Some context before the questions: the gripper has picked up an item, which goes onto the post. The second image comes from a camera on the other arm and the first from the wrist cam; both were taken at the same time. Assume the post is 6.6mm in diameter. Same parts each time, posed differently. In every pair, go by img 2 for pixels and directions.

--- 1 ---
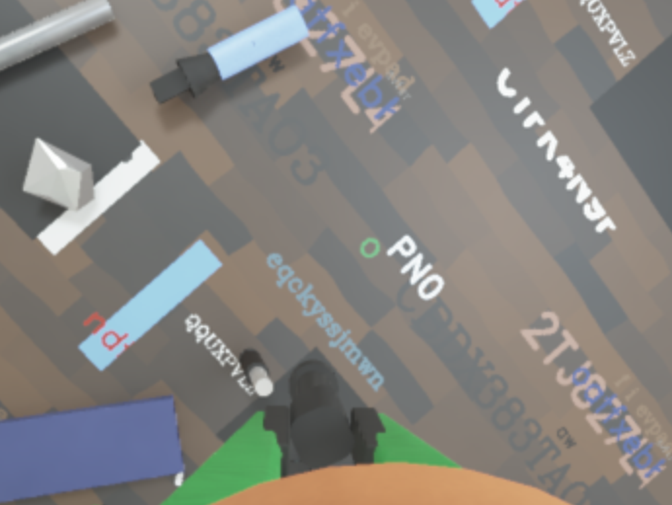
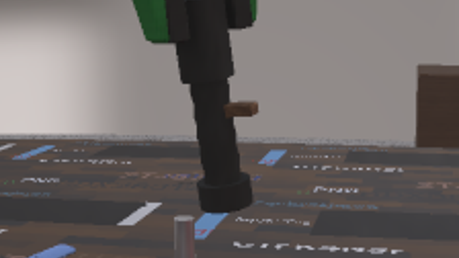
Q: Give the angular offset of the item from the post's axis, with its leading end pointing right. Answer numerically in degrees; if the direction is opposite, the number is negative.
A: 7
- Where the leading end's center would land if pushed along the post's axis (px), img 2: [227, 208]

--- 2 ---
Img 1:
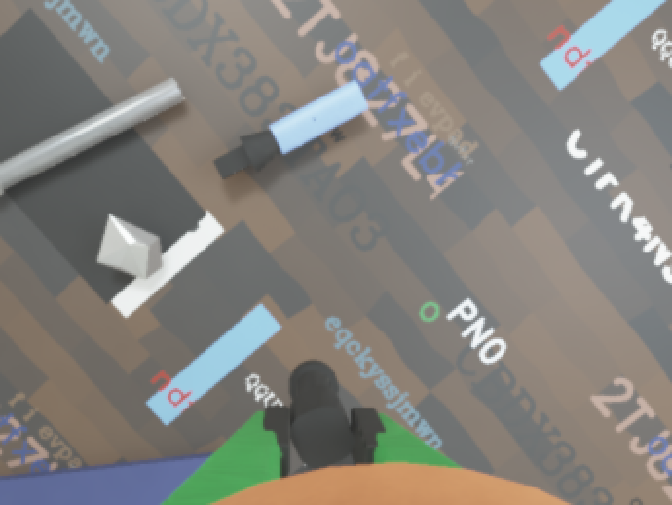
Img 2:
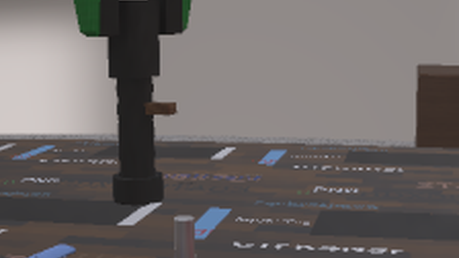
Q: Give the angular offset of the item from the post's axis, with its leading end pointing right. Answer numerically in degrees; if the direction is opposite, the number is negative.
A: 0
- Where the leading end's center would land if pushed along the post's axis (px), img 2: [138, 201]

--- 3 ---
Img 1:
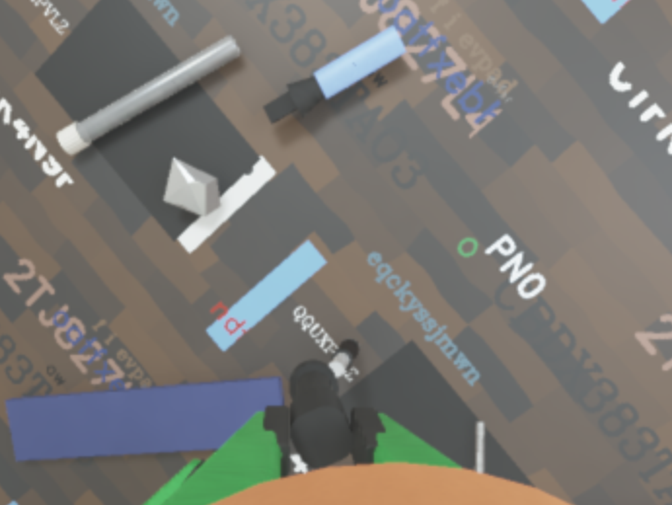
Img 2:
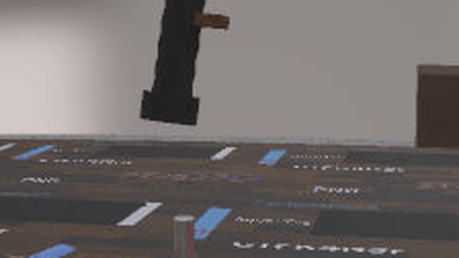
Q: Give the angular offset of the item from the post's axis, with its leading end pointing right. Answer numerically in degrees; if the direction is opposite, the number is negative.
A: -9
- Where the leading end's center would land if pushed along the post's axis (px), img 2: [170, 220]

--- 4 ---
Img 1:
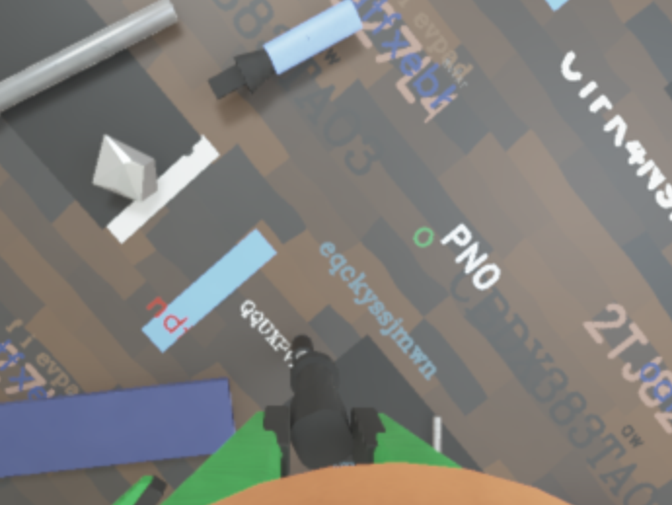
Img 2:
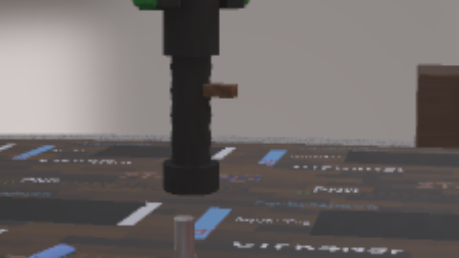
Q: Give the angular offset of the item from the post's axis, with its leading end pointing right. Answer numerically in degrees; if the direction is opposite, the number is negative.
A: -1
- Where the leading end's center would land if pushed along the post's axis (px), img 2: [191, 216]

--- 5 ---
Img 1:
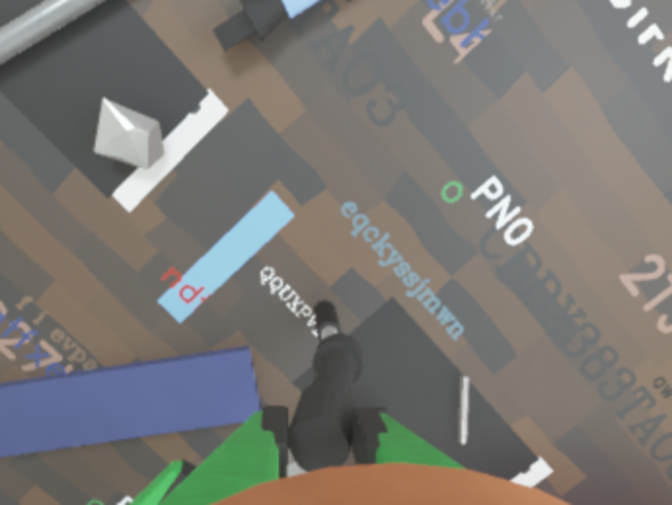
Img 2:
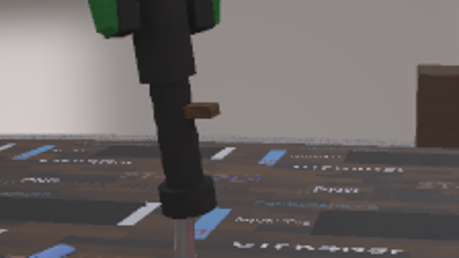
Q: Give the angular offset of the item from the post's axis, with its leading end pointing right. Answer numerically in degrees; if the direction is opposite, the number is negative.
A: 8
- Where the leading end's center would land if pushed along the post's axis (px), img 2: [190, 217]

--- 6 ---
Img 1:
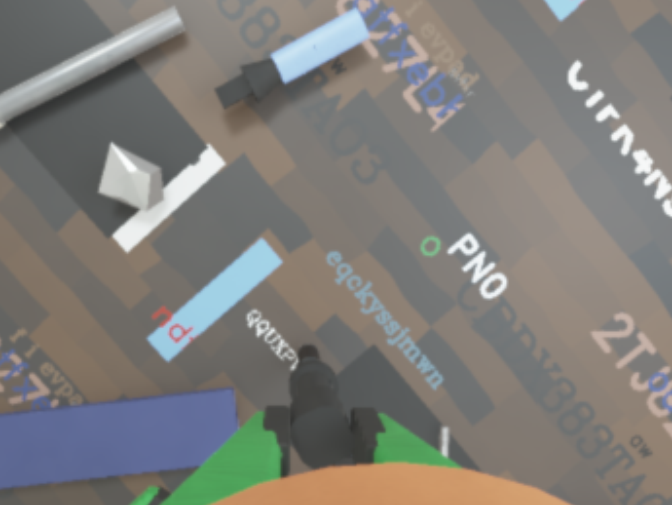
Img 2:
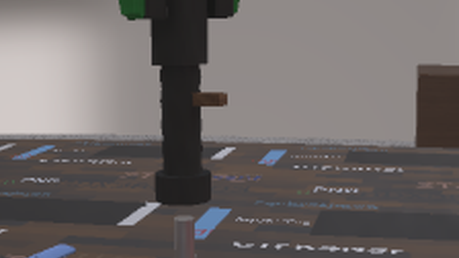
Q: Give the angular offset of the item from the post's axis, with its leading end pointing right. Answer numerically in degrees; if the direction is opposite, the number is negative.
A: 0
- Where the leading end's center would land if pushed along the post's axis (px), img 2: [183, 218]
